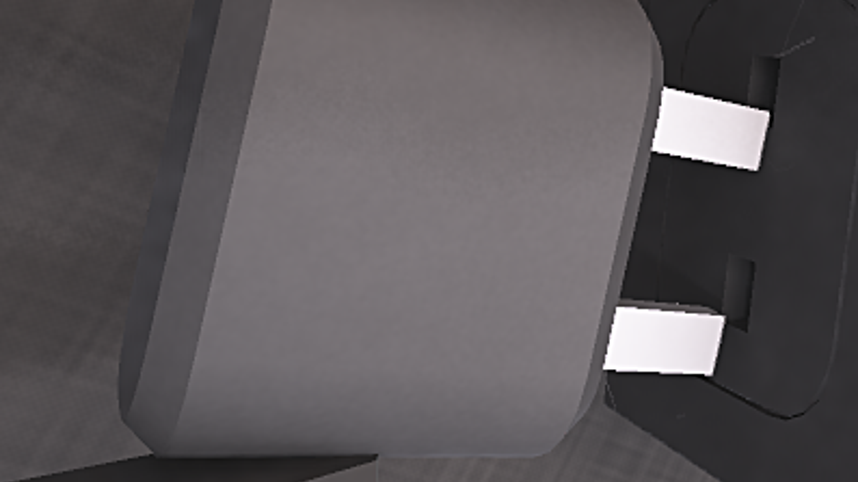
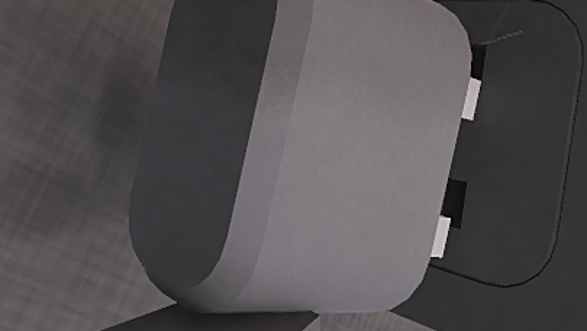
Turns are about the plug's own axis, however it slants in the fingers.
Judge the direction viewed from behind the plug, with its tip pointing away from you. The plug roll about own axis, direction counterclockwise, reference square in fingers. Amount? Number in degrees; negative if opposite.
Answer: -9
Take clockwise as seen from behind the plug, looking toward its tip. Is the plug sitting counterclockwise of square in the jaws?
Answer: no
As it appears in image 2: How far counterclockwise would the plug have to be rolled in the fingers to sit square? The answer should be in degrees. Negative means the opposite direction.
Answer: 9
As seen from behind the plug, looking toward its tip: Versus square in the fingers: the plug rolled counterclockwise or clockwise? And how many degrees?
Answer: clockwise, 9 deg
